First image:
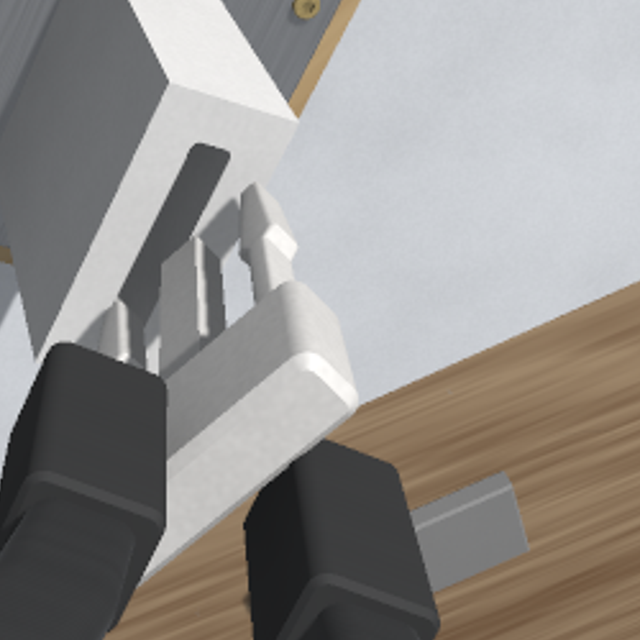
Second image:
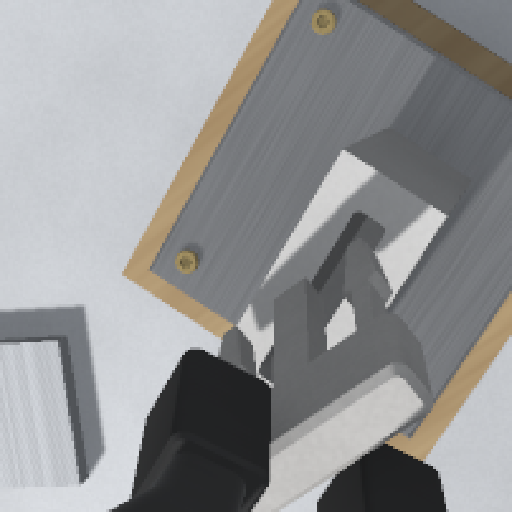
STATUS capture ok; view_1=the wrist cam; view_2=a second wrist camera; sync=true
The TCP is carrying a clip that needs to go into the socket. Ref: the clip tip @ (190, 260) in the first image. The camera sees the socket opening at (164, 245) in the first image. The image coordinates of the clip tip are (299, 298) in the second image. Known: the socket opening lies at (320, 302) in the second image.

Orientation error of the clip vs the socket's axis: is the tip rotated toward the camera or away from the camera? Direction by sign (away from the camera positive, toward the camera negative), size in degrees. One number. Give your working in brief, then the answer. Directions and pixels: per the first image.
Tip at (190, 260)
30 mm back along its center line: (195, 398)
If it were straight, that would be at (267, 441)
The difference has a component of 57.8 px toward the camera
At about 7.9 px/mm, that's 57.8 / 7.9 = 7.3 mm
Its rear end leans asin(7.3 / 30) = 14° that way, so its tip points away from the camera
=> 14

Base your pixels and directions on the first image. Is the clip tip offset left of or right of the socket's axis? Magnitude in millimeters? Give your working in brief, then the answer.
Tip at (190, 260), socket at (164, 245)
Gap along the axis ≈ 2.5 mm
Pushed straight in, it lands at (185, 247)
Its miss has a component of 19.0 px right
Scale that way ≈ 8.8 px/mm
Offset = 19.0 / 8.8 = 2.2 mm
=> 2.2 mm right

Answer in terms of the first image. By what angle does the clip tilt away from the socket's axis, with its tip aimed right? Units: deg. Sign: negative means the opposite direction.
9

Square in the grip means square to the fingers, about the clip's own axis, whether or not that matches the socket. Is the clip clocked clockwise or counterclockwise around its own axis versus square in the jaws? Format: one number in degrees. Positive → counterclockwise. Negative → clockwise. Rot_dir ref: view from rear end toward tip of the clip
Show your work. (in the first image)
Across its tip, its midline runs from (115, 325) to (268, 192)
Square in the fingers, that would run from (149, 346) to (234, 169)
So it's rolled about 23° clockwise
=> -23

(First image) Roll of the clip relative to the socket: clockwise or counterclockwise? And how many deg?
23° clockwise

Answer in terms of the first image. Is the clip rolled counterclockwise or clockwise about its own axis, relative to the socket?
clockwise

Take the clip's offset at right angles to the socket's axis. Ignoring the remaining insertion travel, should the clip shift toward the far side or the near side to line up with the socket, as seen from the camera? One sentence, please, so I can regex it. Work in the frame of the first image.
It should shift toward the near side.
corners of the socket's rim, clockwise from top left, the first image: (194, 140), (233, 152), (136, 342), (98, 334)
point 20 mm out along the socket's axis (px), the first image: (208, 356)
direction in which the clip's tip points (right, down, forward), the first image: [-0.02, -0.33, 0.95]
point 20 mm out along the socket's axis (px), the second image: (290, 333)
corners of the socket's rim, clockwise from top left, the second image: (356, 208), (387, 228), (285, 391), (255, 372)
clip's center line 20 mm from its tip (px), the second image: (300, 362)
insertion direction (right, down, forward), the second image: [0.21, -0.29, 0.93]
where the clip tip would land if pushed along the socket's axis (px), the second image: (302, 294)

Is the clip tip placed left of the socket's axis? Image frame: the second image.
yes
